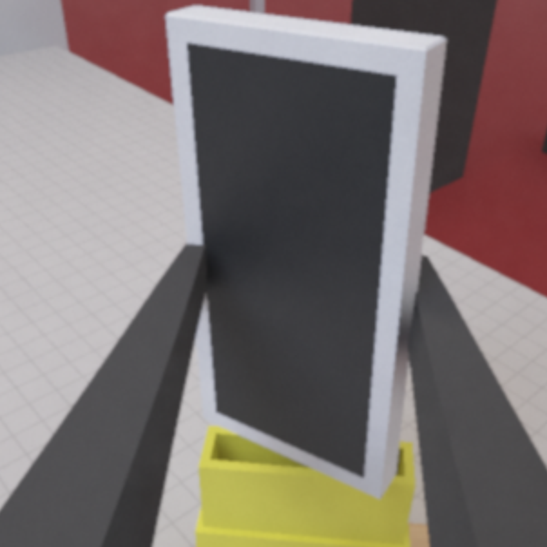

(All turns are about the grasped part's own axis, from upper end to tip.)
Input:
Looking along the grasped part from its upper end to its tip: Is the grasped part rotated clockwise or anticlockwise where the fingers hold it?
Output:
clockwise

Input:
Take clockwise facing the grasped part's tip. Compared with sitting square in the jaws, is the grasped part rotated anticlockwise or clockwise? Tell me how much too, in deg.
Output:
anticlockwise, 29°
